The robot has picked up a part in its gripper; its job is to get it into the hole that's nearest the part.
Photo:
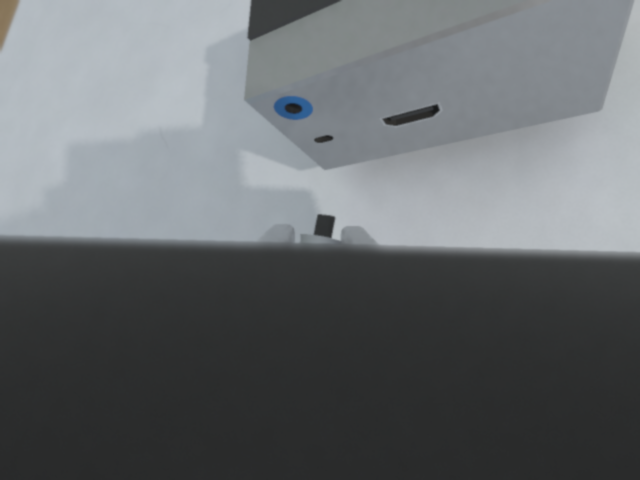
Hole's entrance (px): (323, 139)
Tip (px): (326, 215)
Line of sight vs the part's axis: 81°
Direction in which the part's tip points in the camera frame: [0.19, -0.98, 0.09]
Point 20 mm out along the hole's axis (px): (321, 202)
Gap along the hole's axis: 24.5 mm
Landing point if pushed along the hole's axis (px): (328, 136)

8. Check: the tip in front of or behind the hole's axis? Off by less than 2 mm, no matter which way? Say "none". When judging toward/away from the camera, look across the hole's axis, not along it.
none

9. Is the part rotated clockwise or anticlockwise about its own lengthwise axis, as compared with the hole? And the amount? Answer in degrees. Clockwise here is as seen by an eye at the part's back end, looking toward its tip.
4° clockwise

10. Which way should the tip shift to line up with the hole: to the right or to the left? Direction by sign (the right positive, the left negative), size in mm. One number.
-1.4

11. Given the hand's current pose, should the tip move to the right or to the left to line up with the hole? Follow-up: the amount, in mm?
1.4 mm left

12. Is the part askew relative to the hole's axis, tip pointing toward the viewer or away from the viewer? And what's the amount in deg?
10° toward

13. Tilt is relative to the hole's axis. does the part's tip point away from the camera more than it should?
no

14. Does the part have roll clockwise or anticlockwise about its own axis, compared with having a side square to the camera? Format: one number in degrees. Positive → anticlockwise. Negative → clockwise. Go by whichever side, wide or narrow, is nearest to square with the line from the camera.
26

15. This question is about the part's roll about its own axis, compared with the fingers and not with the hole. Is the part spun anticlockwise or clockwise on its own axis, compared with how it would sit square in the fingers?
Anticlockwise
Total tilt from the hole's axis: 14°
